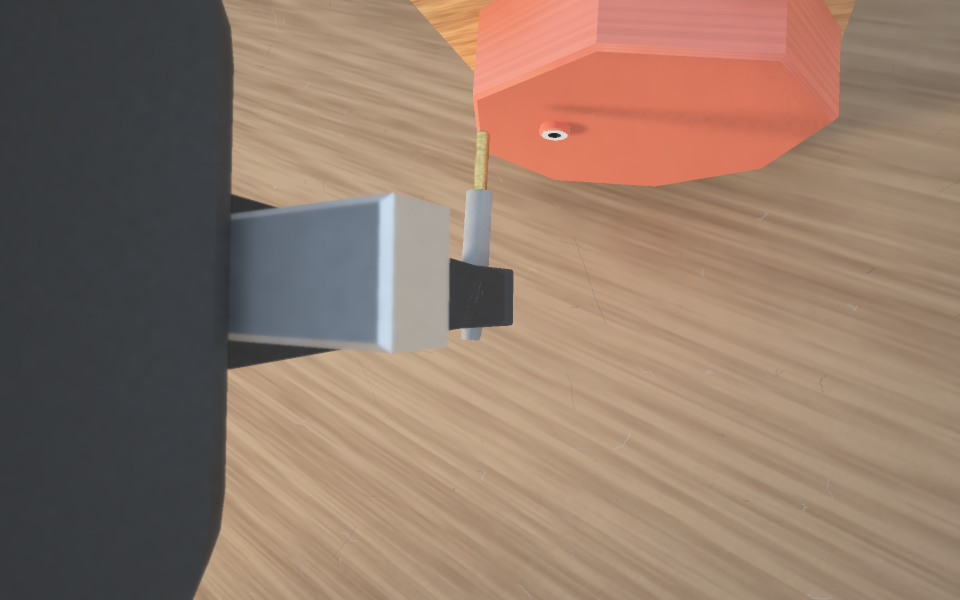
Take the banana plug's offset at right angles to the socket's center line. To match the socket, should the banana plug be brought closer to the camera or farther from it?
Farther
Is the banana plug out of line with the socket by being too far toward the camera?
Yes
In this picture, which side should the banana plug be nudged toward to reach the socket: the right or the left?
It should be nudged toward the right.
